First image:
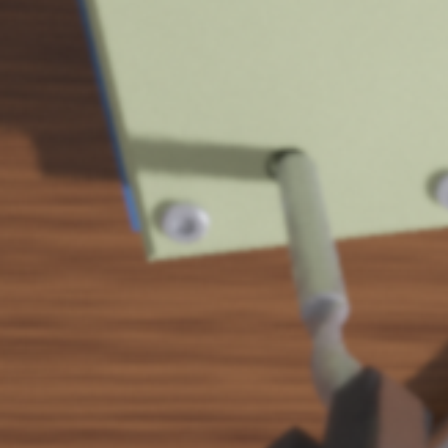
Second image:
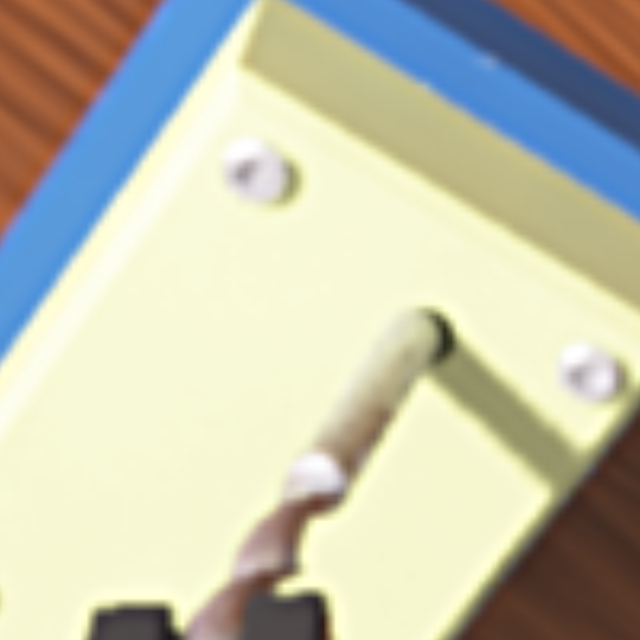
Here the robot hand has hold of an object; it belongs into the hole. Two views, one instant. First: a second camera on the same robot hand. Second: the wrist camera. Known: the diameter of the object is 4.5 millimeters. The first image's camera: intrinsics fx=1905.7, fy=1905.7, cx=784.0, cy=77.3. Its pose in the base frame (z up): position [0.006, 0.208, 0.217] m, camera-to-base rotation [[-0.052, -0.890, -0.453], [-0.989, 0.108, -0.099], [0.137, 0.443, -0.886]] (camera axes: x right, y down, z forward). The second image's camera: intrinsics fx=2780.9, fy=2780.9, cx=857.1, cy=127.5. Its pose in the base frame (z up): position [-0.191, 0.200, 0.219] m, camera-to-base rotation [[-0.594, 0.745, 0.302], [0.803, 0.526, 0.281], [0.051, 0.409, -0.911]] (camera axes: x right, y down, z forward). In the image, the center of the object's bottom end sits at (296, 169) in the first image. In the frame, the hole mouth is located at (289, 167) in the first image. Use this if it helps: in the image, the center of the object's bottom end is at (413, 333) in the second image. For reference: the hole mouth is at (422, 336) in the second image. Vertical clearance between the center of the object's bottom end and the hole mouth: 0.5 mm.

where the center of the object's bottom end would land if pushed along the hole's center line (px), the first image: (296, 167)
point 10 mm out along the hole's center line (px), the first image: (280, 213)
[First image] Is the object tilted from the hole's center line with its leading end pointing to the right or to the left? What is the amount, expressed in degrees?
10° left
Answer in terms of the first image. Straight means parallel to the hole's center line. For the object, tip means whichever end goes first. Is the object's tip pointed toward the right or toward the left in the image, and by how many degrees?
Toward the left, 10°
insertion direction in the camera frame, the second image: [-0.05, -0.41, 0.91]
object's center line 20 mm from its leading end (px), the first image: (315, 264)
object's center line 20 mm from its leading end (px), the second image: (348, 436)
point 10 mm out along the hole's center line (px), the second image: (410, 401)
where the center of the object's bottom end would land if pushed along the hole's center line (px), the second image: (414, 330)
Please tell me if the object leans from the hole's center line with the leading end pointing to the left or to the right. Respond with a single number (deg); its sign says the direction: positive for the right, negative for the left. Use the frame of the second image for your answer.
9
